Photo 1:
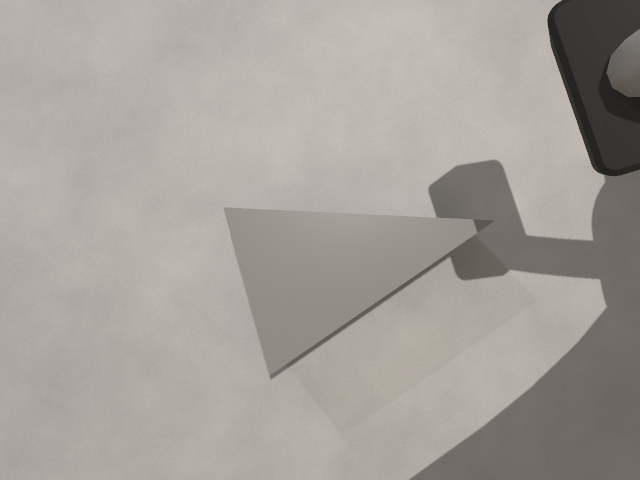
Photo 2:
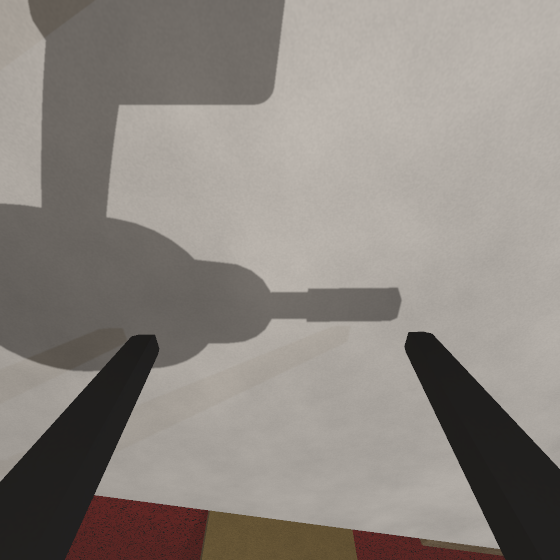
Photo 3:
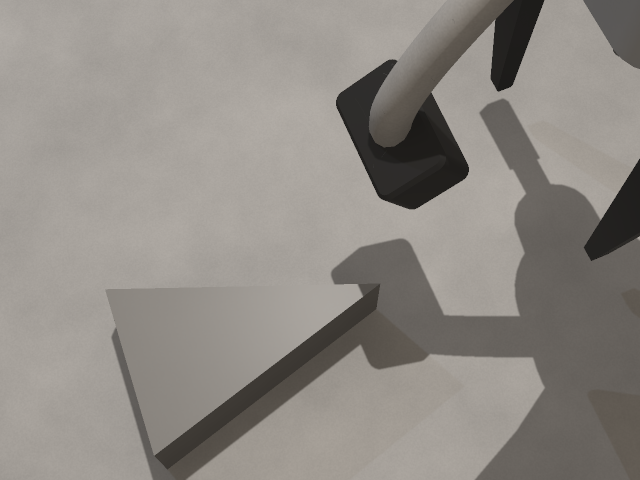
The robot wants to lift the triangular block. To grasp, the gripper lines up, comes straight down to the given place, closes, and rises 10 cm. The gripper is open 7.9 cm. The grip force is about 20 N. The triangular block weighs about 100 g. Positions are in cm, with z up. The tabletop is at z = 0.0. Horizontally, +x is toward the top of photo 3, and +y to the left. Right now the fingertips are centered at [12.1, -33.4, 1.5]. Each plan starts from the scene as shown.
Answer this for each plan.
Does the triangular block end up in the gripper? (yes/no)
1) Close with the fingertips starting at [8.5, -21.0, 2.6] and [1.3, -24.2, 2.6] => yes
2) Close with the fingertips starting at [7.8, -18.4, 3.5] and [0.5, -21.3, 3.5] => no
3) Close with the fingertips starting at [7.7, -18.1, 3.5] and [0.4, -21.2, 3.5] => no
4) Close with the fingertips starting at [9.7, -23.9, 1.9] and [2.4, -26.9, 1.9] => yes
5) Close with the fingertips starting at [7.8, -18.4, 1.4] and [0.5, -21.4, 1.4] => yes
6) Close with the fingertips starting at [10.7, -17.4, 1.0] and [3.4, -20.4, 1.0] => no
